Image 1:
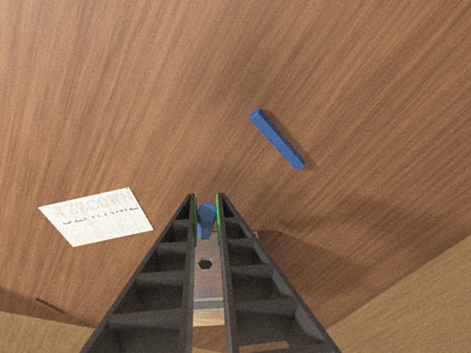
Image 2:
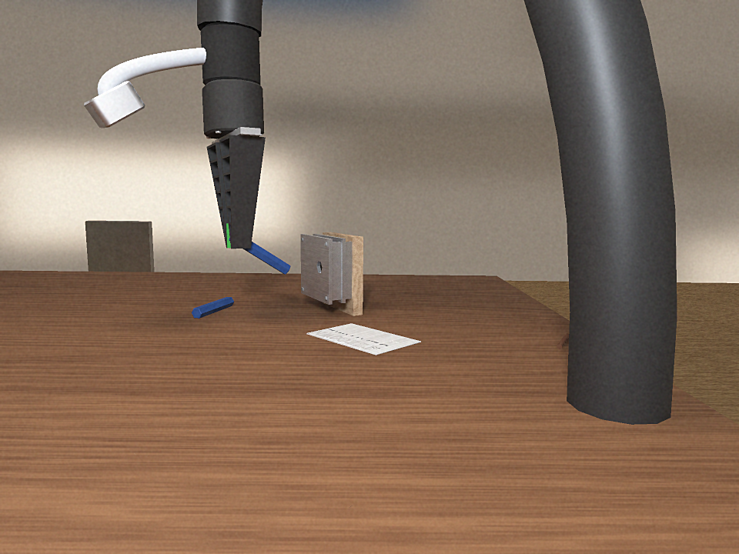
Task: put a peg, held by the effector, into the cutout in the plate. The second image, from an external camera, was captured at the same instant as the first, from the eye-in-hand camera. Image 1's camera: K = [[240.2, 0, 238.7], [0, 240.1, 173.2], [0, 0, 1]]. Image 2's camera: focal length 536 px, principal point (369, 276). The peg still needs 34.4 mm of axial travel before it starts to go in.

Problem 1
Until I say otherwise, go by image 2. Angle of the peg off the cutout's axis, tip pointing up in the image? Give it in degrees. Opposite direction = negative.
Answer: -34
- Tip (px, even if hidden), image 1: (204, 233)
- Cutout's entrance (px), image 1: (205, 263)
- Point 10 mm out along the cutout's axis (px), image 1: (205, 255)
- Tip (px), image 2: (287, 270)
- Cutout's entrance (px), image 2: (319, 267)
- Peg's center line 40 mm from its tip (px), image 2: (253, 248)
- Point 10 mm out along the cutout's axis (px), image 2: (310, 267)
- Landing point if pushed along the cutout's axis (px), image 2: (319, 268)
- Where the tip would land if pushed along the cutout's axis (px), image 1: (205, 262)
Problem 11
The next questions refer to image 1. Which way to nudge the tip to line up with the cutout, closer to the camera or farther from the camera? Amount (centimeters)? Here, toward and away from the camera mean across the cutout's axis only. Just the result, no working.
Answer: Closer, 0.10 cm
